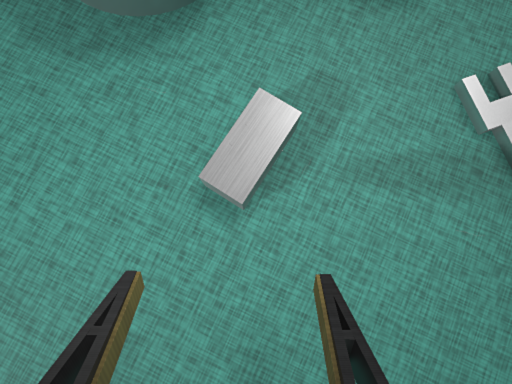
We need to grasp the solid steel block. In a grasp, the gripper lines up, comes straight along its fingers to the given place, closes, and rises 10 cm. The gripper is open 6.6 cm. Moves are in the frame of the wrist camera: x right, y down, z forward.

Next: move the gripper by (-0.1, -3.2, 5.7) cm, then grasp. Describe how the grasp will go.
It slips out as the fingers close.
